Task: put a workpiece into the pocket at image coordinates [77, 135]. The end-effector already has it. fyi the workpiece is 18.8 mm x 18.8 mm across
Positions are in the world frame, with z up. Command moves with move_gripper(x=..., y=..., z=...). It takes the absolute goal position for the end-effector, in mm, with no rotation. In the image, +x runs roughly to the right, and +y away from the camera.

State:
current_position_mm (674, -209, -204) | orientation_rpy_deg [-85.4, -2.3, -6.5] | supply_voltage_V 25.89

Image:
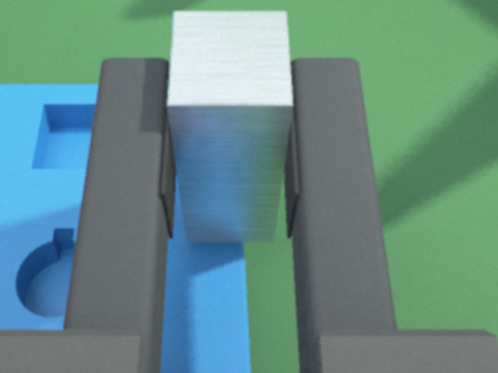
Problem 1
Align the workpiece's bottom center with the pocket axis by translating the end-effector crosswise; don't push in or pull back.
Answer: move_gripper(x=639, y=-185, z=-204)
